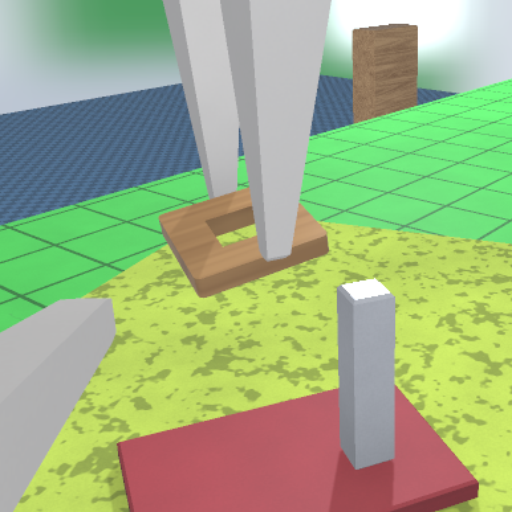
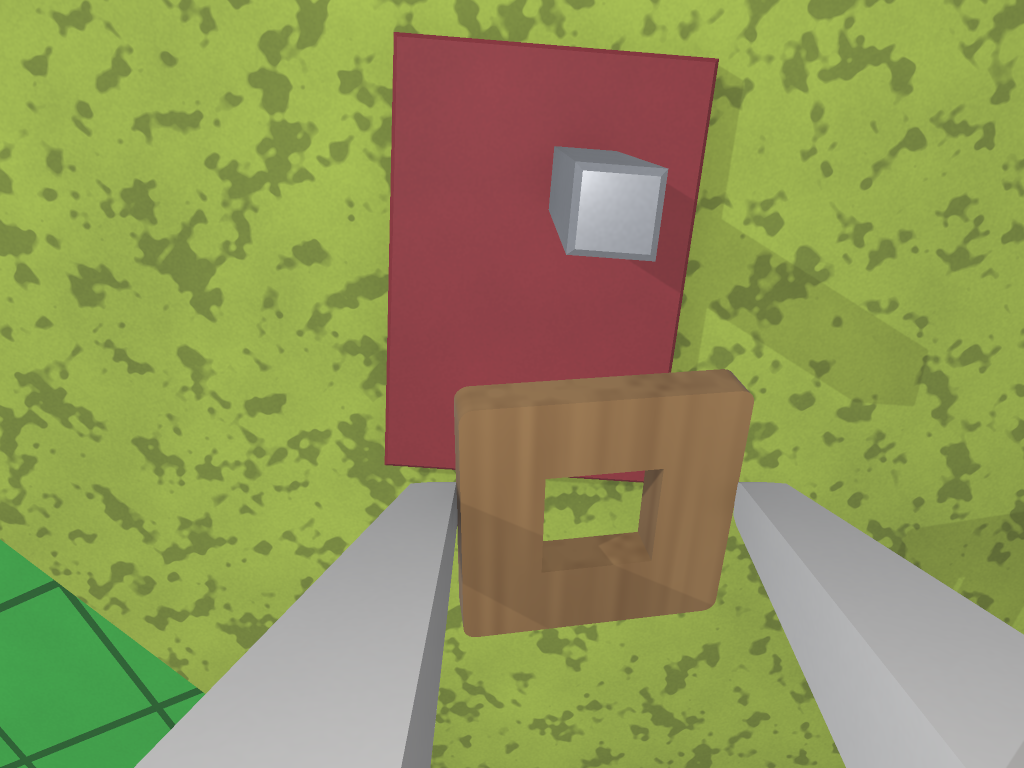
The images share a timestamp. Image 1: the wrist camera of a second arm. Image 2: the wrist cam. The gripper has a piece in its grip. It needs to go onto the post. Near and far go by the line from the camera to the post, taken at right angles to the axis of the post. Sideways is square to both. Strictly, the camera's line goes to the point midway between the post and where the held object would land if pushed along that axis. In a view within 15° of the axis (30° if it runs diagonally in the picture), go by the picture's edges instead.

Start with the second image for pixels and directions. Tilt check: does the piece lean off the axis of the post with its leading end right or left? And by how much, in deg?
left, 5°

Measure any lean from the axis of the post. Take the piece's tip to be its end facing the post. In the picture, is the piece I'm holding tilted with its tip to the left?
Yes

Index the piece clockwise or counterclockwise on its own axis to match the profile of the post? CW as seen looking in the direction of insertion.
clockwise

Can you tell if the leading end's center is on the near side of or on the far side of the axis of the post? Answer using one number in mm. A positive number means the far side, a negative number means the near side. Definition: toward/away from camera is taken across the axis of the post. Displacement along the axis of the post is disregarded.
28.1

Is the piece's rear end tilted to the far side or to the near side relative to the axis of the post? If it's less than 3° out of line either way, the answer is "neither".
far side

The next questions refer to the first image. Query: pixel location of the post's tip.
x=365, y=288

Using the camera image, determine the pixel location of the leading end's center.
x=244, y=243

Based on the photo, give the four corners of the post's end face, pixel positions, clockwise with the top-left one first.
x=341, y=284, x=375, y=278, x=390, y=292, x=355, y=299

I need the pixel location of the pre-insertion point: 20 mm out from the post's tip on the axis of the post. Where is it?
x=365, y=221

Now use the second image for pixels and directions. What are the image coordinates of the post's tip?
x=617, y=213

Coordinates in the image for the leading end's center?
x=589, y=493

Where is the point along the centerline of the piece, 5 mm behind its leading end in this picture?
x=599, y=518

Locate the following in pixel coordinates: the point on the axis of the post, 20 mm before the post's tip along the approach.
x=641, y=235

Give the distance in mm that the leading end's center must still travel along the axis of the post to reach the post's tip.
18.3 mm

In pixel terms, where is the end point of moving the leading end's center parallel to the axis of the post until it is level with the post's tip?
x=577, y=435

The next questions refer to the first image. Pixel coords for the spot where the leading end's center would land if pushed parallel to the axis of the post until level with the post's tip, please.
x=248, y=307
